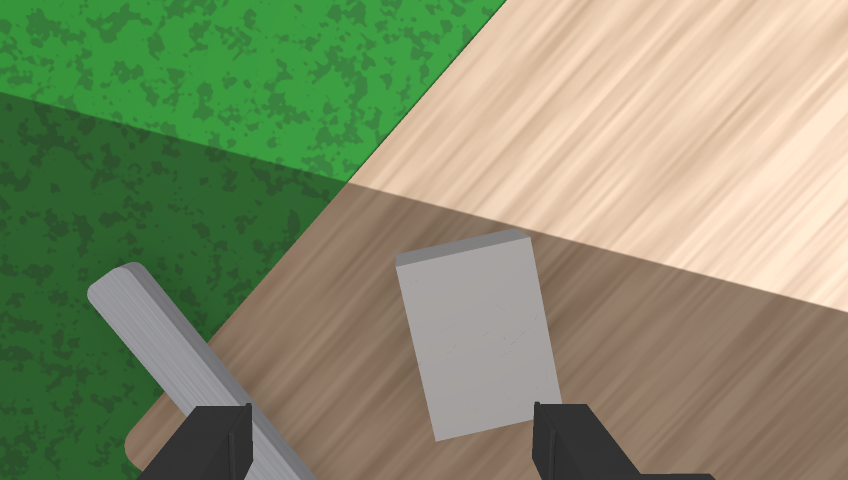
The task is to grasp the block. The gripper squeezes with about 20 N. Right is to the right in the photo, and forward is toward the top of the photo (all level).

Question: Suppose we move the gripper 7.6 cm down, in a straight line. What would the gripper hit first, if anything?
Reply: The block

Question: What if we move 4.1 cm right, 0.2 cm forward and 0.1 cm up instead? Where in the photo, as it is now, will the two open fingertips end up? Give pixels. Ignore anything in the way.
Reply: (410, 423) and (686, 421)

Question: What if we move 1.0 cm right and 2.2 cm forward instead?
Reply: (290, 347) and (575, 347)

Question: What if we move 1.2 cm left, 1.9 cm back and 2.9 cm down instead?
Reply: (240, 446) and (472, 444)

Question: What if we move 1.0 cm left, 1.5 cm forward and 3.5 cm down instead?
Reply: (246, 335) and (477, 335)

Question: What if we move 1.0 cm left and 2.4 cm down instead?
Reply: (238, 394) and (480, 393)

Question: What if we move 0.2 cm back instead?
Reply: (253, 439) and (532, 437)
